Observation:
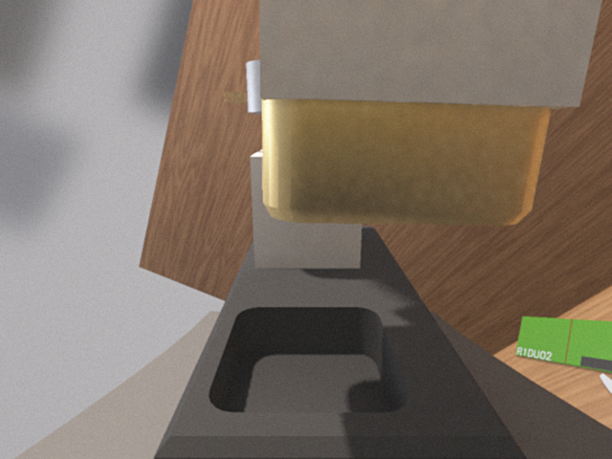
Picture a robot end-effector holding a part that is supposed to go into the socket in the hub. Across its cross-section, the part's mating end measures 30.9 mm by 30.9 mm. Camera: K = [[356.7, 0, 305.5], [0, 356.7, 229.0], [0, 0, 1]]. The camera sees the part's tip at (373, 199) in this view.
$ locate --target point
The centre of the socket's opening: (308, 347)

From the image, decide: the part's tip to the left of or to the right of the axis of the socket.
right
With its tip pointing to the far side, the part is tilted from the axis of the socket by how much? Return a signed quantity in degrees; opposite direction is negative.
-1.2
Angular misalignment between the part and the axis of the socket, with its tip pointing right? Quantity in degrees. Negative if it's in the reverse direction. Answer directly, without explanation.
-1.3
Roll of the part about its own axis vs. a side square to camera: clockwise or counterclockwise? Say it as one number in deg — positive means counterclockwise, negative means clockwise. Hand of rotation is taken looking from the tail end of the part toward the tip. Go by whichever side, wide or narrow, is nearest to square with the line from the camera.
13.9
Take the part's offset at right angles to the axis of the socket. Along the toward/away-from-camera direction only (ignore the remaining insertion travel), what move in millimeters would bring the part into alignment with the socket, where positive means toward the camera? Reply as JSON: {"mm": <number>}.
{"mm": -5.1}
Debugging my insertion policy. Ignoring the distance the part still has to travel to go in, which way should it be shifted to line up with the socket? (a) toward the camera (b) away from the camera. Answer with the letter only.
b
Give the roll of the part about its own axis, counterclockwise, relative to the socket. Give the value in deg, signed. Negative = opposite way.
2.8
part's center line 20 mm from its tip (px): (384, 50)
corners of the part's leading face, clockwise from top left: (276, 183), (432, 186), (536, 225), (267, 222)
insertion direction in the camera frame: [0.00, 0.96, 0.28]
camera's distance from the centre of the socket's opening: 7.0 cm
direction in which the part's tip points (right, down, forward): [-0.03, 0.96, 0.26]
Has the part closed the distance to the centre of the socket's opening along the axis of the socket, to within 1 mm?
no
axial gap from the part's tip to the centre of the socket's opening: 29.4 mm
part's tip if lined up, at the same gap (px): (308, 191)
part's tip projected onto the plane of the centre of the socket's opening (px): (364, 369)
